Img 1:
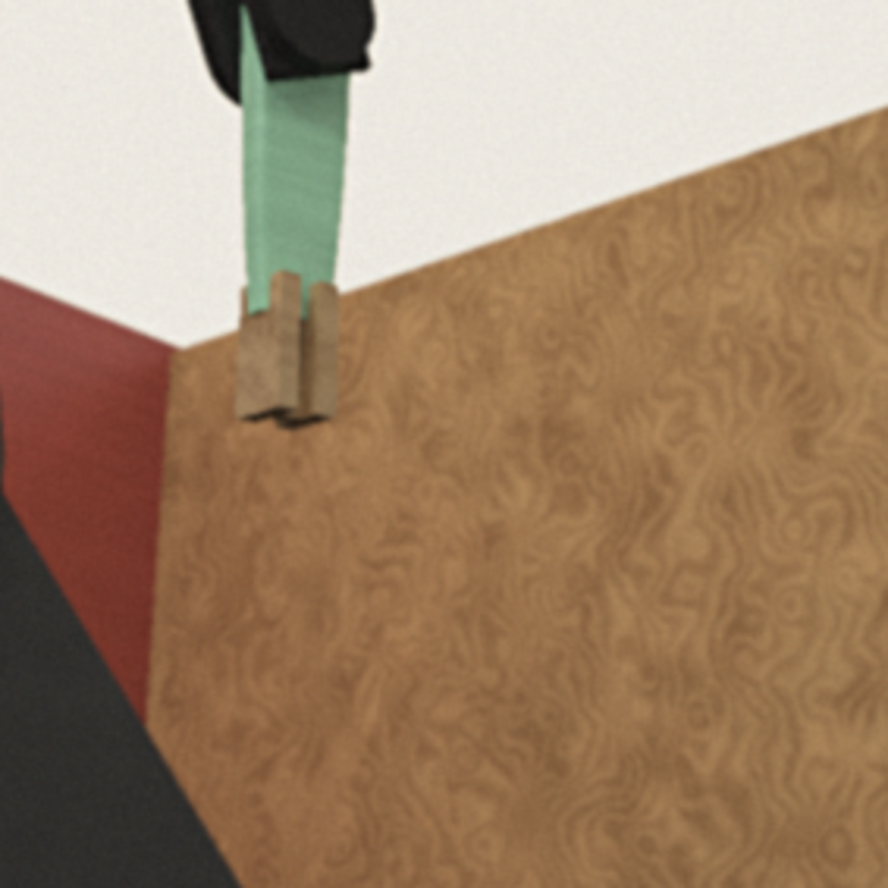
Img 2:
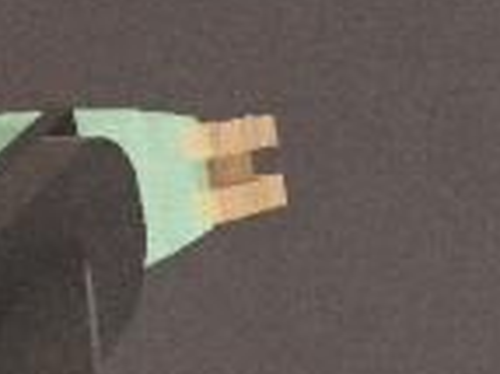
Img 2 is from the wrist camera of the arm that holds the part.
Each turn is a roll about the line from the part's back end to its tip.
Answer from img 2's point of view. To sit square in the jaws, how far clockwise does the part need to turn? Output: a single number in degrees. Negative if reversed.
7

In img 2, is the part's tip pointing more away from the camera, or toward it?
Away
